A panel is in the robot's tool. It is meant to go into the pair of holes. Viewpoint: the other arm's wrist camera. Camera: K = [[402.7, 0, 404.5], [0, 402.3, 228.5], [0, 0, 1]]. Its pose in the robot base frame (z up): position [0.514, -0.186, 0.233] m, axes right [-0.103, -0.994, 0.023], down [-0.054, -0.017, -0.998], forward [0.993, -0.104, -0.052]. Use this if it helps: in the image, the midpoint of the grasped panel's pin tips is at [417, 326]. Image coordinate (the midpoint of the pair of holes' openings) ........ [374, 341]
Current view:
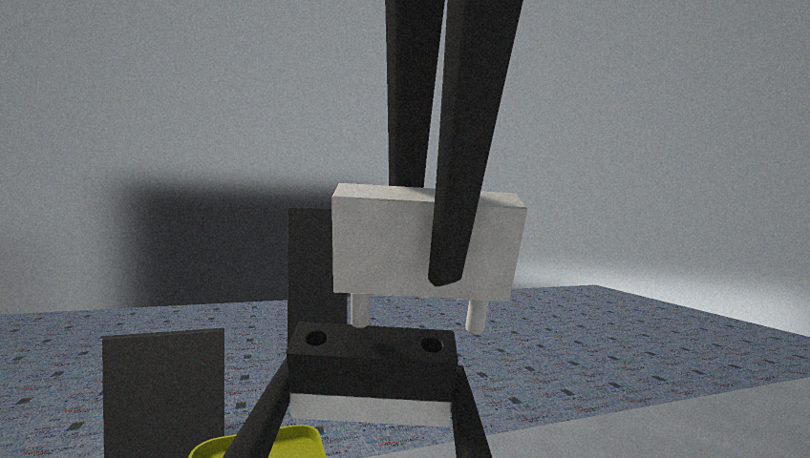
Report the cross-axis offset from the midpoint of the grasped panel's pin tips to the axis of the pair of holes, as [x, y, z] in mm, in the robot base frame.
[-1.9, 14.3, -0.7]

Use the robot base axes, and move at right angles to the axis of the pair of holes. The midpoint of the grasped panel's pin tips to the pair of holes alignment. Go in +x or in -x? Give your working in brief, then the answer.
Move right ≈ -14.0 mm, along [-0.10, -0.99, -0.04]
Move away from the camera ≈ -3.5 mm, along [0.92, -0.11, 0.37]
x: -14.0 × -0.1 + -3.5 × 0.92 = -1.8 mm
Final answer: -x

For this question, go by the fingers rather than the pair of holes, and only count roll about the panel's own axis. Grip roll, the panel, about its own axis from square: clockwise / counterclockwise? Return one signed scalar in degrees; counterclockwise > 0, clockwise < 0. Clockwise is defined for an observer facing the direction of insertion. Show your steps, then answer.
Across its leading end, its midline runs from [351, 323] to [483, 329]
Square in the fingers, that would run from [356, 345] to [470, 310]
So it's rolled about 29° clockwise
Final answer: -29

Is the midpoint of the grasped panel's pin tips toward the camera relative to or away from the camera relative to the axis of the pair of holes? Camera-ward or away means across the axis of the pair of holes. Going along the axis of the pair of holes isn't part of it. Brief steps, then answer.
Leading end at [417, 326], pair of holes at [374, 341]
Gap along the axis ≈ 4.4 mm
Pushed straight in, it lands at [416, 336]
Its miss has a component of 7.0 px away from the camera
Scale that way ≈ 1.98 px/mm
Offset = 7.0 / 1.98 = 3.5 mm
Final answer: Away

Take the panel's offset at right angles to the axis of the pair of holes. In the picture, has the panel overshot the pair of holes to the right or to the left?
It has overshot to the right.

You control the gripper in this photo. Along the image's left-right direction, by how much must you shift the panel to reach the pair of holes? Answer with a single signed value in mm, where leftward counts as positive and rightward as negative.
+14.0 mm

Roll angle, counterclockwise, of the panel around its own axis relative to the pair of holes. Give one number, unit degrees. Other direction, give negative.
1

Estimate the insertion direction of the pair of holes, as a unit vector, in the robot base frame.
[0.37, 0.00, -0.93]
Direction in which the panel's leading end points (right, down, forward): [-0.06, 0.91, 0.42]
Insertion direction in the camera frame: [-0.06, 0.91, 0.42]
